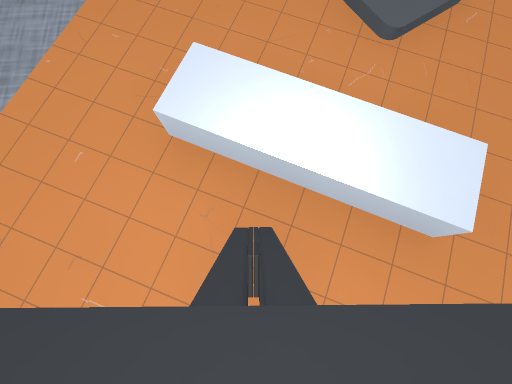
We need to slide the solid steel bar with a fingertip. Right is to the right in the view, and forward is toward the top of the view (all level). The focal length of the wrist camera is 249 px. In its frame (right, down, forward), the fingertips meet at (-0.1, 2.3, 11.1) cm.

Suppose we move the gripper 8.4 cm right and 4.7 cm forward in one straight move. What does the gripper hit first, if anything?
The solid steel bar

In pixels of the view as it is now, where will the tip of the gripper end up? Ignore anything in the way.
(421, 148)
